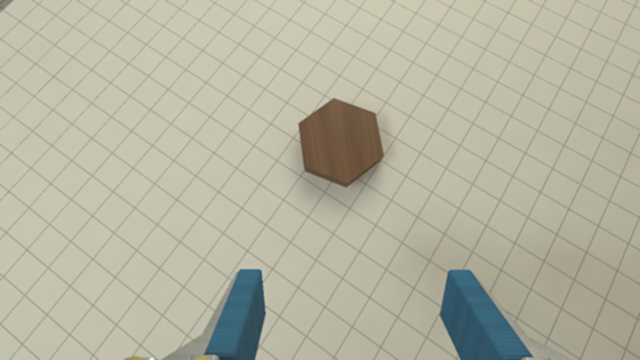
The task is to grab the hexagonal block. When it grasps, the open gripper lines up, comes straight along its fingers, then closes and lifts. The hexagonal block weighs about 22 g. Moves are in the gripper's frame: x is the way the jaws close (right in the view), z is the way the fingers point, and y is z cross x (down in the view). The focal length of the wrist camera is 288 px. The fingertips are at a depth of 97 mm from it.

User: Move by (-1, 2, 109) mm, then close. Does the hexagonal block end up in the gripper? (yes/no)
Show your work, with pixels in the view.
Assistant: Open fingertips: (293, 180) and (379, 180)
Their height above the table: 10 mm
Way in: clear.
The fingers overlap it by 4 mm from their tips.
They meet a corner or a slope.
That's too steep for friction to hold.
Answer: no
